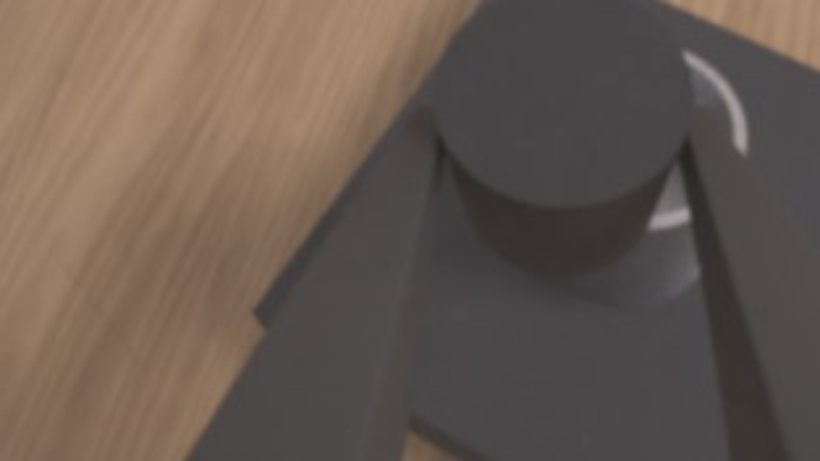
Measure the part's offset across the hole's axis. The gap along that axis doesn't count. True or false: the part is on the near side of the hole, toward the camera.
True
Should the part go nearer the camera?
No
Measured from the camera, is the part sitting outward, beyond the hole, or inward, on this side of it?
Inward
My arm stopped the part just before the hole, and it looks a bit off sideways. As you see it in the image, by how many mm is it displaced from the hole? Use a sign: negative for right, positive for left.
+10 mm
